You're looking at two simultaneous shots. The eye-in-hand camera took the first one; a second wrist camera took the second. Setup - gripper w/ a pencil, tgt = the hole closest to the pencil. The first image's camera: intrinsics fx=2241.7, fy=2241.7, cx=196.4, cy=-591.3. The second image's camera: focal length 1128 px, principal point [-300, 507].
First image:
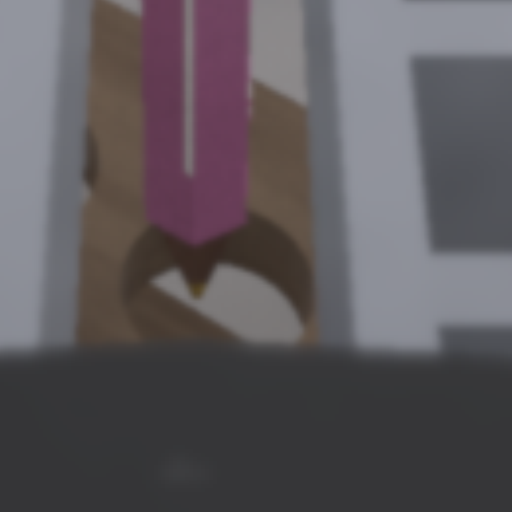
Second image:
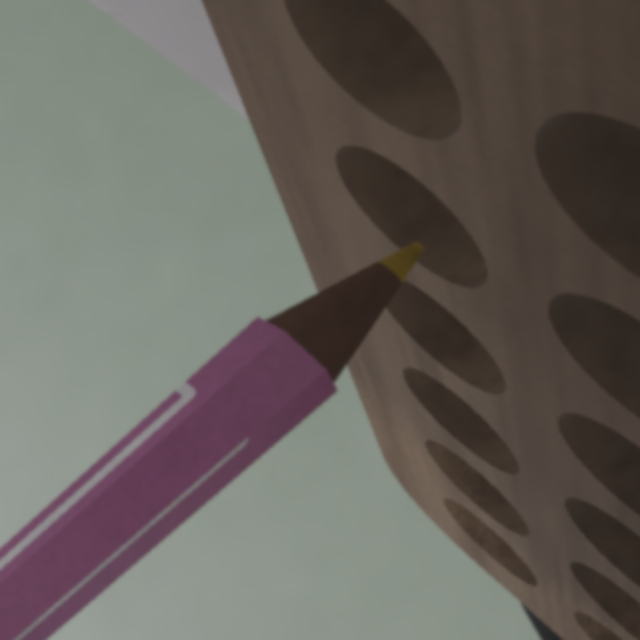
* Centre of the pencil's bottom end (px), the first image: [197, 295]
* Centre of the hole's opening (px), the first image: [217, 285]
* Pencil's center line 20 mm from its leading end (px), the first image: [197, 123]
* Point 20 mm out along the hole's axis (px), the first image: [232, 116]
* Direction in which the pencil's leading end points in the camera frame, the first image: [0.00, 0.84, 0.54]
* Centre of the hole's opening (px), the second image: [408, 217]
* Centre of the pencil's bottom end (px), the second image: [420, 245]
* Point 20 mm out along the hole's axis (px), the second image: [201, 387]
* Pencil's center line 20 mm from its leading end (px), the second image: [217, 423]
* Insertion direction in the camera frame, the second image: [0.71, -0.65, -0.27]
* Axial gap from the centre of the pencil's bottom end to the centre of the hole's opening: 1 mm
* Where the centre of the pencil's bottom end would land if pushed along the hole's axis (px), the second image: [432, 235]
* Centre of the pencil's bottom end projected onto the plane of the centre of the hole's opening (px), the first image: [196, 303]
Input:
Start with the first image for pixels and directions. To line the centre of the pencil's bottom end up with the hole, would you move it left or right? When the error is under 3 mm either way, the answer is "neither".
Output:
neither
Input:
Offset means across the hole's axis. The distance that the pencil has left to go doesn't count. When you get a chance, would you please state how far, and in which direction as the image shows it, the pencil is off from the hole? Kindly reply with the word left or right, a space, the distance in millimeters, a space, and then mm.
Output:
left 2 mm
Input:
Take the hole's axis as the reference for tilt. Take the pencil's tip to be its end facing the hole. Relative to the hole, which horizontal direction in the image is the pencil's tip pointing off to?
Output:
Right
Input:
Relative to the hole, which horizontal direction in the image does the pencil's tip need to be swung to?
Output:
Left
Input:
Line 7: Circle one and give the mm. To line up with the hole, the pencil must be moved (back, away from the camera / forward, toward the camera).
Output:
Back, away from the camera, 2 mm
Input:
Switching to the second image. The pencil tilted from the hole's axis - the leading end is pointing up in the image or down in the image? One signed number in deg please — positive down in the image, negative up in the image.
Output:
-2.6
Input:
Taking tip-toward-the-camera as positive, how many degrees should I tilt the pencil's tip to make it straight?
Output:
-1.5 degrees
